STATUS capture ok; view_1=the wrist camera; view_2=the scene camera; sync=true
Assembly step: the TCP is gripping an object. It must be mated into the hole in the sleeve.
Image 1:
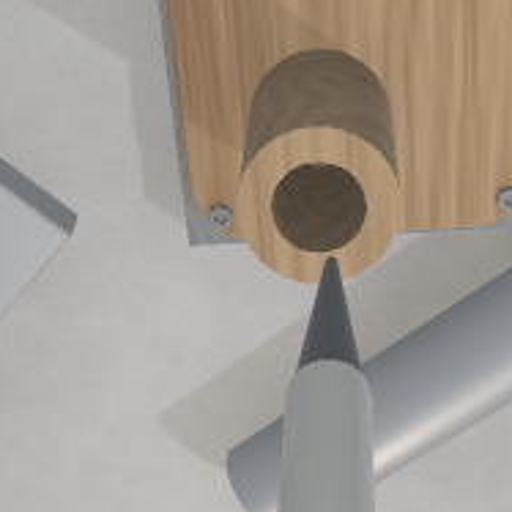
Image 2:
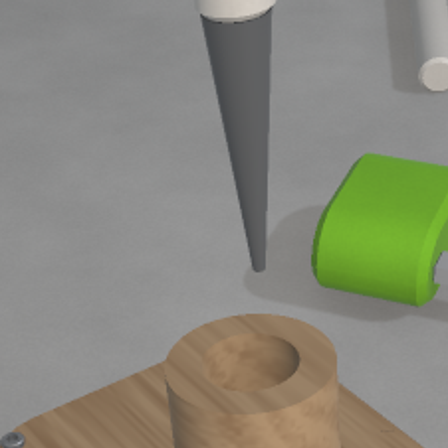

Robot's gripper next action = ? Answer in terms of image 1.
It's lined up and straight, so guide it straight in.
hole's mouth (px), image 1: (318, 208)
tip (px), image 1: (331, 261)
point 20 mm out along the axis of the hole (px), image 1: (317, 260)
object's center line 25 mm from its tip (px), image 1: (329, 340)
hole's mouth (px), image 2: (249, 361)
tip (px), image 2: (259, 268)
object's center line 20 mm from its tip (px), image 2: (248, 143)
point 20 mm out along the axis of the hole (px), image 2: (239, 247)
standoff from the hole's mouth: 17 mm
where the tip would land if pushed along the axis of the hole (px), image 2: (266, 362)
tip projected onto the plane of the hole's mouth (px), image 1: (331, 218)

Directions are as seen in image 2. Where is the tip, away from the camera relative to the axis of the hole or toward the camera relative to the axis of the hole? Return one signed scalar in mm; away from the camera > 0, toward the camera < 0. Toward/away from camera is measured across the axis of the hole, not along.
-1
